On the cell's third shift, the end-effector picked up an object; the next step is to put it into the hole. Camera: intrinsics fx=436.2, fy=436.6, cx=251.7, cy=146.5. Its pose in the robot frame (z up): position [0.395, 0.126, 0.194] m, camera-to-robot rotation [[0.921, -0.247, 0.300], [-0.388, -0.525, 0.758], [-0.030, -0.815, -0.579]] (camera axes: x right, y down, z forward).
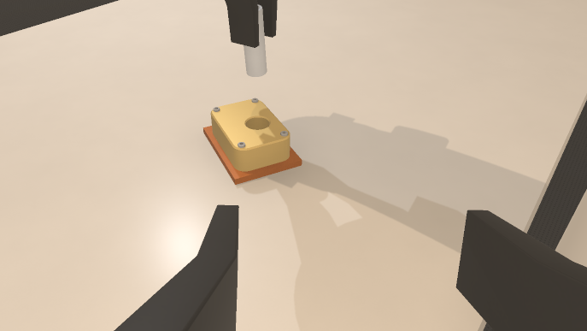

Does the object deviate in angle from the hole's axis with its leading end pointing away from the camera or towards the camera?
away

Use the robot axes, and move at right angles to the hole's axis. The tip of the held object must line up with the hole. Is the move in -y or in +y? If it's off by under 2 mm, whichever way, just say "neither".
-y

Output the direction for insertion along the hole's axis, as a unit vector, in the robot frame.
[0.00, 0.00, -1.00]

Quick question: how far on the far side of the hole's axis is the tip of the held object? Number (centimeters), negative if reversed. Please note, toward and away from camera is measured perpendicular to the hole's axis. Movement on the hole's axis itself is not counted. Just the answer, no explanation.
+3.11

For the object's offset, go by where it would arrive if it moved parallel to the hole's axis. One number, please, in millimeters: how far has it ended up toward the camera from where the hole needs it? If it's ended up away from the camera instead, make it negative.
-31.1 mm

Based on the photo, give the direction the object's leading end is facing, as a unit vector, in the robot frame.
[0.08, 0.06, -1.00]

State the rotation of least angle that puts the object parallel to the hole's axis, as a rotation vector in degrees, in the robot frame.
[-3, 5, 0]

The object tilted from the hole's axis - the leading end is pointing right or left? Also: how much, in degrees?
3° right
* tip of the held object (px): (256, 71)
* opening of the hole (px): (257, 122)
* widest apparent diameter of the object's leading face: 21 px
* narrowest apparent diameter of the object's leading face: 11 px
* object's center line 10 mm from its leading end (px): (255, 59)
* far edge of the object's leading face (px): (256, 66)
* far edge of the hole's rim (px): (257, 116)
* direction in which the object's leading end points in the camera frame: [0.08, 0.76, 0.64]
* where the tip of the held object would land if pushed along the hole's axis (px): (257, 101)
